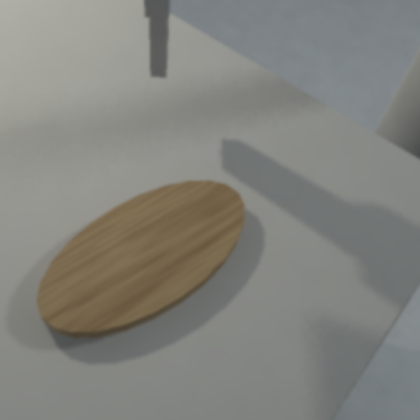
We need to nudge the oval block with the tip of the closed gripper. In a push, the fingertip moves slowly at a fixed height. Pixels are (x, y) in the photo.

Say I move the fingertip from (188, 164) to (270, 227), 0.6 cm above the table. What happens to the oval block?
It slides, and turns clockwise by about 25° (seen from above).
